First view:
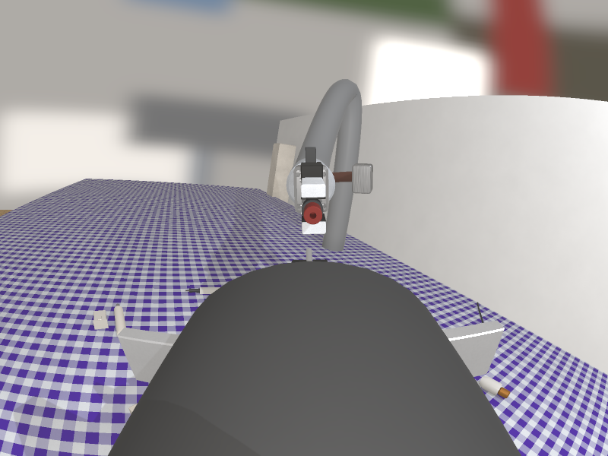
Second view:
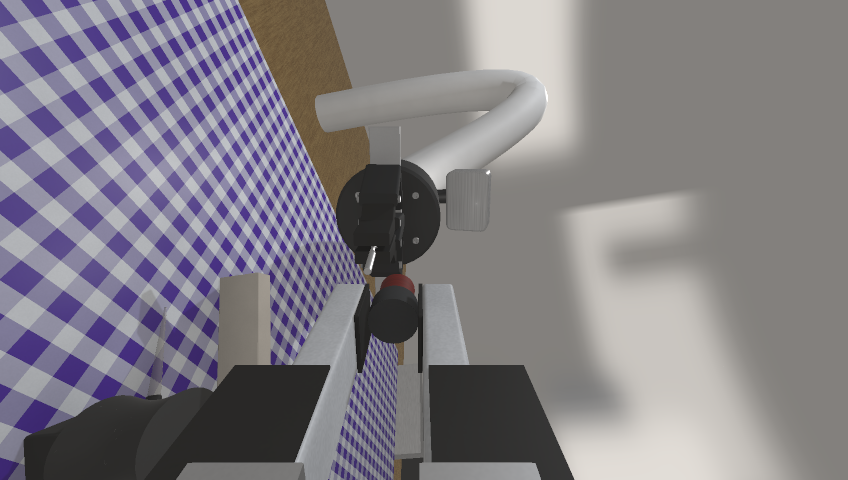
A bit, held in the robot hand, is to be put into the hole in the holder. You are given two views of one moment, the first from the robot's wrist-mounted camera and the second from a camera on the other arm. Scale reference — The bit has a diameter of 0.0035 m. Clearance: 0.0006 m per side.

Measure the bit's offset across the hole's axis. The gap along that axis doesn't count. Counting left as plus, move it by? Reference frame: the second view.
-14.0 mm

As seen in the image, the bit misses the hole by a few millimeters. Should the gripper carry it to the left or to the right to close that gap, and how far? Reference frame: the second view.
To the right, 14.0 mm

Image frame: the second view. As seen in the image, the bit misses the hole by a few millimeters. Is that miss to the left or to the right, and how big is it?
To the left, 14.0 mm

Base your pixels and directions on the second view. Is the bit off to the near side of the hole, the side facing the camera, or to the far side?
far

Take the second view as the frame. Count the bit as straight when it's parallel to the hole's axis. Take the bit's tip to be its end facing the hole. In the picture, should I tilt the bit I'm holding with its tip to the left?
Yes

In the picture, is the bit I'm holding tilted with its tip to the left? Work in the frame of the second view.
No
